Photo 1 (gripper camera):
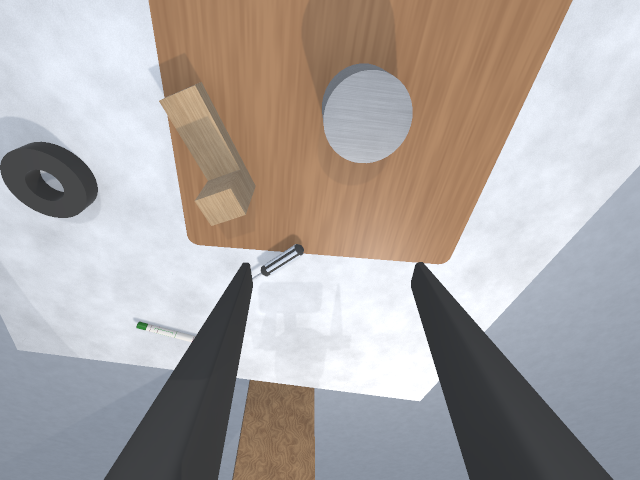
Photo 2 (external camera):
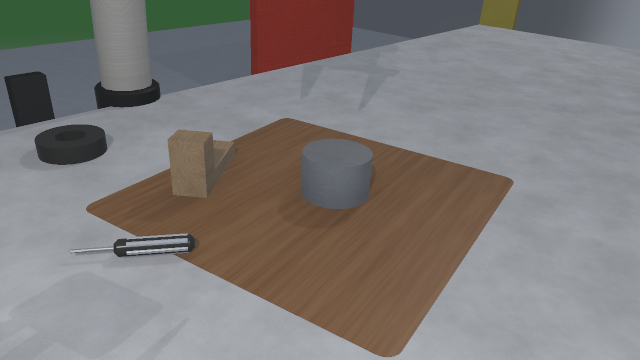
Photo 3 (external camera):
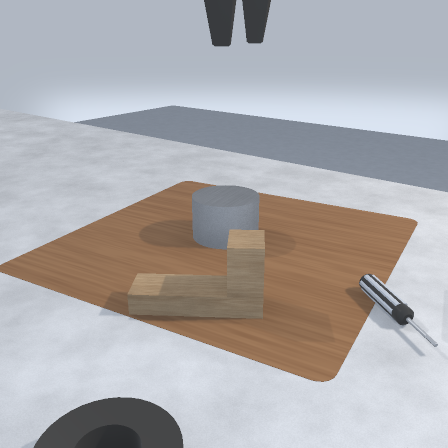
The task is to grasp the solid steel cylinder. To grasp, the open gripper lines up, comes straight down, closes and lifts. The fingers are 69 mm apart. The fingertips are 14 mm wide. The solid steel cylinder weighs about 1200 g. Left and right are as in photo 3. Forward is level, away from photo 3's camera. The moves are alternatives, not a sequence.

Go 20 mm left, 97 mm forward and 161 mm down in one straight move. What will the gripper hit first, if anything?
The solid steel cylinder

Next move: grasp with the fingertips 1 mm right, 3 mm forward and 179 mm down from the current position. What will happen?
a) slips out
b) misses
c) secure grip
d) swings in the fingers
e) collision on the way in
e

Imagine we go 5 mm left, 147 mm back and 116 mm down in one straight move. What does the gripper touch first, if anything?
Nothing

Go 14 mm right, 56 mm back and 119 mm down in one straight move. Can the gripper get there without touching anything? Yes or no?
Yes

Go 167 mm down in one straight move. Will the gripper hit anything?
Yes.
